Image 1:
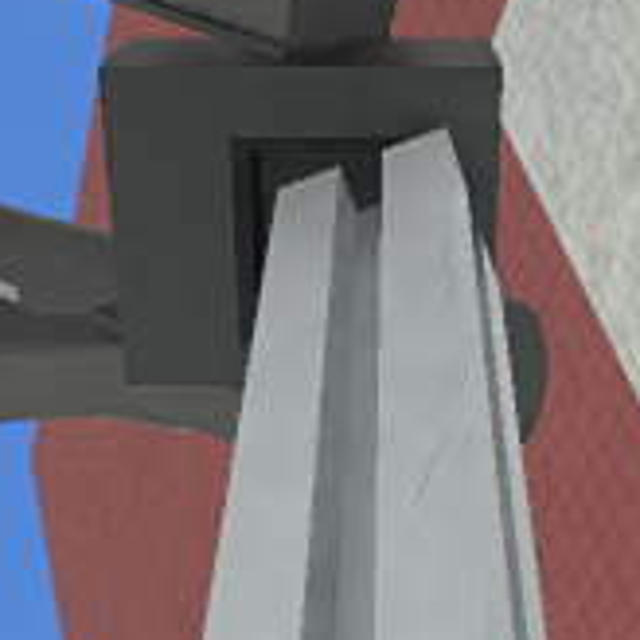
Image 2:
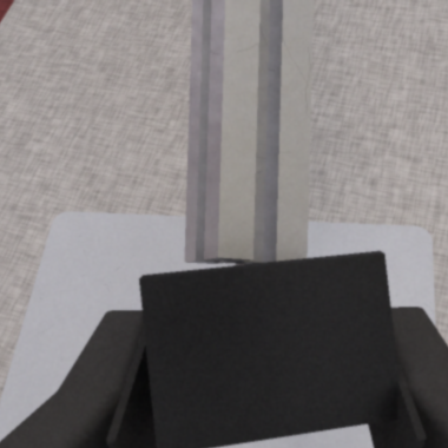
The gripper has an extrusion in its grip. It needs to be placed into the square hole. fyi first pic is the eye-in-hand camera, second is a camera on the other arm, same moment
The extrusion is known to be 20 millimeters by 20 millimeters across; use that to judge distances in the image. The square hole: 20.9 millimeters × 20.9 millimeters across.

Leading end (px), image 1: (391, 240)
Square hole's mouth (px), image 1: (340, 248)
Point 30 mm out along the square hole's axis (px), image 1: (334, 325)
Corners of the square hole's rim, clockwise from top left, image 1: (248, 154), (431, 155), (427, 335), (255, 335)
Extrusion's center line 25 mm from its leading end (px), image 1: (390, 335)
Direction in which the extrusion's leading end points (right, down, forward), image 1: [0.01, -0.62, 0.78]
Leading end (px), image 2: (243, 262)
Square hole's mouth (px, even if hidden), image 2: (253, 270)
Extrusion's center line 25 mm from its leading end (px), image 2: (246, 148)
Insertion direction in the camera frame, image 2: [0.11, 0.99, -0.01]
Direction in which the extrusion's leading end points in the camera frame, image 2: [-0.03, 1.00, -0.02]
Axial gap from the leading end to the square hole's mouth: 2.2 mm
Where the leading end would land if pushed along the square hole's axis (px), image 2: (244, 272)
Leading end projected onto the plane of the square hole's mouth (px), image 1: (391, 236)

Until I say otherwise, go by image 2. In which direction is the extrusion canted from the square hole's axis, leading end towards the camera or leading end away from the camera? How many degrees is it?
0 degrees

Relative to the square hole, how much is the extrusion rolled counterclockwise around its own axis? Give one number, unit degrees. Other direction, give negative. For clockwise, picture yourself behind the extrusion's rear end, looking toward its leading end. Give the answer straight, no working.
20

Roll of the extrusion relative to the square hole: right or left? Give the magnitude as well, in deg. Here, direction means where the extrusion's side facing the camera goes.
20 degrees right

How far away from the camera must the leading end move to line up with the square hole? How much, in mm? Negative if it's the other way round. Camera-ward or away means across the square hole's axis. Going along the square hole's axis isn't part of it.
-5.7

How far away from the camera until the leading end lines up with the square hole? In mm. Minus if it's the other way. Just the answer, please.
-5.7

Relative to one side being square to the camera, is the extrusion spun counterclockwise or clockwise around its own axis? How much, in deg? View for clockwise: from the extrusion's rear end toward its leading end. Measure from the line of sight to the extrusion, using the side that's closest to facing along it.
25 degrees counterclockwise

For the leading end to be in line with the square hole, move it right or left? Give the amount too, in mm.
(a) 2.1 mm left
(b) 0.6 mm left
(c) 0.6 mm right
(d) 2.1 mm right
d

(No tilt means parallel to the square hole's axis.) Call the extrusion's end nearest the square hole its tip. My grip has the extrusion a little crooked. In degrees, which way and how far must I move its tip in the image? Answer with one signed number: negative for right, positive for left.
-8°

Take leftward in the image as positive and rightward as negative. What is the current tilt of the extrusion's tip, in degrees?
8°

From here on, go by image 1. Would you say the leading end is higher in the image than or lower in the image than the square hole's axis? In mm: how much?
1.4 mm higher

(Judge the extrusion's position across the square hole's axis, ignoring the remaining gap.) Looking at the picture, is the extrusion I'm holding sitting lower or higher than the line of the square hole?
higher
